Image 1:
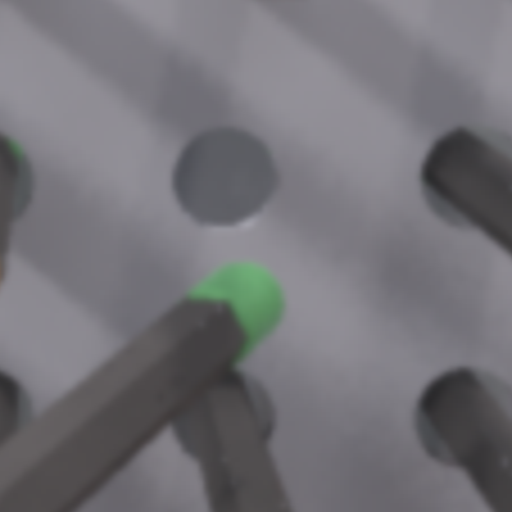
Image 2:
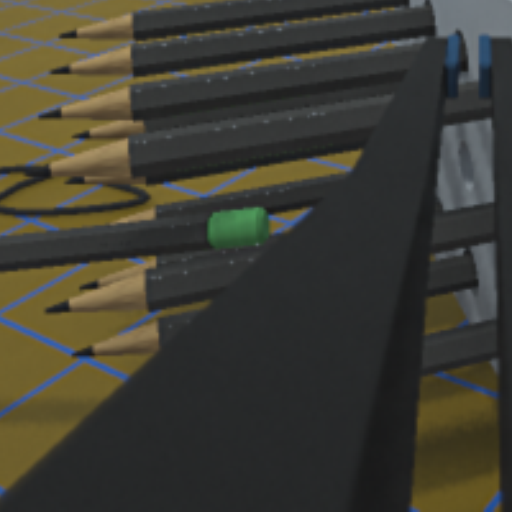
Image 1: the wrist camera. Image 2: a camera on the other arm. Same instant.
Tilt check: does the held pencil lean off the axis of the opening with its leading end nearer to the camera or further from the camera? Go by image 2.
nearer
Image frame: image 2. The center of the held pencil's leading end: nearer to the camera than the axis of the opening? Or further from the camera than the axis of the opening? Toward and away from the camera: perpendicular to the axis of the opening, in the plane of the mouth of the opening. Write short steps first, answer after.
Leading end at (266, 225), opening at (466, 165)
Gap along the axis ≈ 42.3 mm
Pushed straight in, it lands at (466, 187)
Its miss has a component of 3.6 px further from the camera
Scale that way ≈ 1.15 px/mm
Offset = 3.6 / 1.15 = 3.1 mm
Final answer: further
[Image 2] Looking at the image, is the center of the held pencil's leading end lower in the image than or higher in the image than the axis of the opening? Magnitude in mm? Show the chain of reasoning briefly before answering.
Leading end at (266, 225), opening at (466, 165)
Gap along the axis ≈ 42.3 mm
Pushed straight in, it lands at (466, 187)
Its miss has a component of 22.1 px toward the bottom of the picture
Scale that way ≈ 4.83 px/mm
Offset = 22.1 / 4.83 = 4.6 mm
Final answer: lower, 4.6 mm
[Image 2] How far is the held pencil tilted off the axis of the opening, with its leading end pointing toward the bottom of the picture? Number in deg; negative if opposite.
4
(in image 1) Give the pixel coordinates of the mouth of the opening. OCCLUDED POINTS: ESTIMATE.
(225, 179)
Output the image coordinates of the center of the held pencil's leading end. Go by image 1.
(247, 299)
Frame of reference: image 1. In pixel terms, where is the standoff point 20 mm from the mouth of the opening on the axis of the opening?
(238, 203)
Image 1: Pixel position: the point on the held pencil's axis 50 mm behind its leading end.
(40, 477)
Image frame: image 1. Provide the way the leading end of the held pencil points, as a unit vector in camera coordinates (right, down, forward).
[0.44, -0.27, 0.85]
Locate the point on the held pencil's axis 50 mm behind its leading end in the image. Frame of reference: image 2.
(29, 251)
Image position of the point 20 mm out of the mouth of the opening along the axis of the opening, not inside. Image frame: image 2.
(373, 182)
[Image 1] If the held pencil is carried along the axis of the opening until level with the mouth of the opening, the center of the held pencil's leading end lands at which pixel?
(217, 233)
